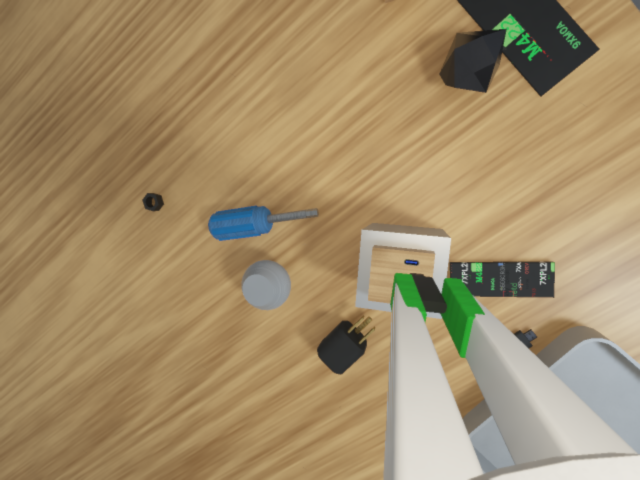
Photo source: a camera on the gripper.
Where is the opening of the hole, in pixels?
(411, 262)
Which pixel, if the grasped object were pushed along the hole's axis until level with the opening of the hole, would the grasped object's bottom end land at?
(416, 266)
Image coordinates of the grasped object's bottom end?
(416, 275)
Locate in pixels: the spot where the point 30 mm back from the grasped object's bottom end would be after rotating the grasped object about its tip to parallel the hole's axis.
(417, 288)
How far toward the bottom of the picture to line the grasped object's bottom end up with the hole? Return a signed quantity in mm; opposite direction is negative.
-2.6
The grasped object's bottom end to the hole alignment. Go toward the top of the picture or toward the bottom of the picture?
up
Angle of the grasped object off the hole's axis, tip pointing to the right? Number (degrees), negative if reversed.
-9
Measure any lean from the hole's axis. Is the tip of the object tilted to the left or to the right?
The tip is tilted to the left.
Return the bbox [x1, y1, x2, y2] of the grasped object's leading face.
[409, 272, 424, 277]
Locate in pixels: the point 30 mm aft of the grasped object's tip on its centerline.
(426, 298)
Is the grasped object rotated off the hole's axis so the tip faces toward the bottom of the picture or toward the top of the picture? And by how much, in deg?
up, 10°
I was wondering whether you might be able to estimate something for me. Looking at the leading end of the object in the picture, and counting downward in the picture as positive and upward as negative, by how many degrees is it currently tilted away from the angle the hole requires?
-10°
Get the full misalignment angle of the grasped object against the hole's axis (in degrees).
13°
